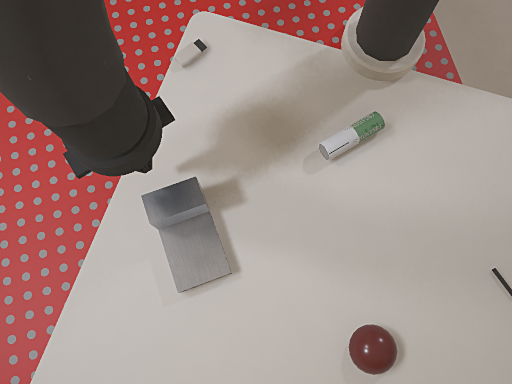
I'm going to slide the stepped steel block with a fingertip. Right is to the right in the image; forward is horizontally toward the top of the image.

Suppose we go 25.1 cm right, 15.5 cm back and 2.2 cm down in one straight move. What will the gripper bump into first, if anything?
The stepped steel block
